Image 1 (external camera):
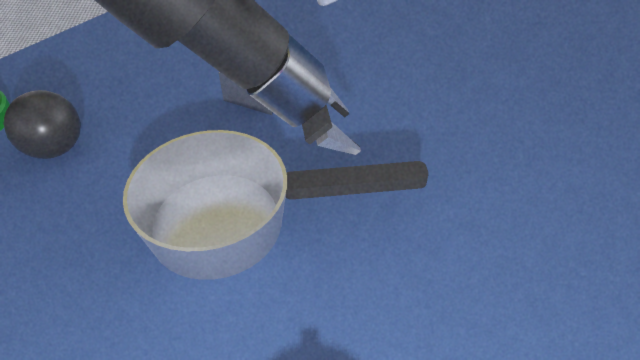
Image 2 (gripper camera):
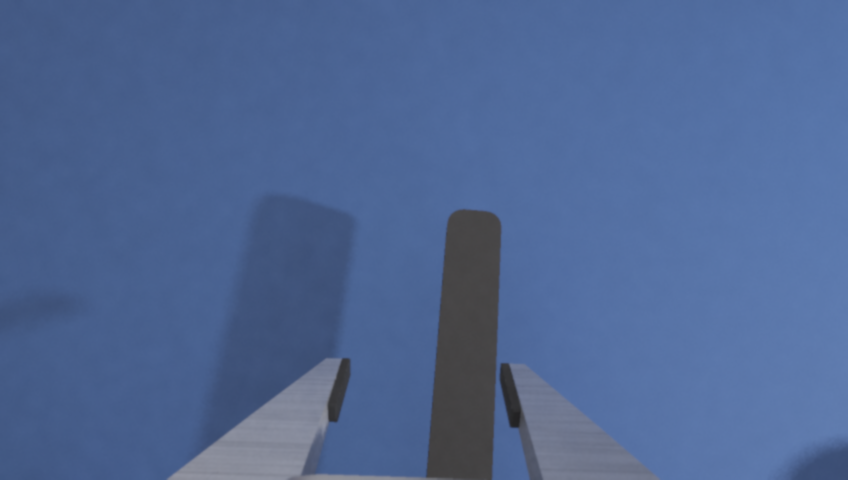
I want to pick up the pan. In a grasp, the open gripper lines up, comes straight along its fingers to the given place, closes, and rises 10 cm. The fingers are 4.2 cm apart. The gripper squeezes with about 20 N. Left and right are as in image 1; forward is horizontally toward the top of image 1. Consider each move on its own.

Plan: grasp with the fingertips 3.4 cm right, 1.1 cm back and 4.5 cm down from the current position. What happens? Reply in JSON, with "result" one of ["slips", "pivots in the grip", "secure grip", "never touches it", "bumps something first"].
{"result": "pivots in the grip"}

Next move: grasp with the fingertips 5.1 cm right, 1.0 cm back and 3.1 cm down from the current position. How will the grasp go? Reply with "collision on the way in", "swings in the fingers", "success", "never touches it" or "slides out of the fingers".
never touches it

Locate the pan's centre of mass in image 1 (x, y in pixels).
(222, 208)

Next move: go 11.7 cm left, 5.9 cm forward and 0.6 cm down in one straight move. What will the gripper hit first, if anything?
Nothing
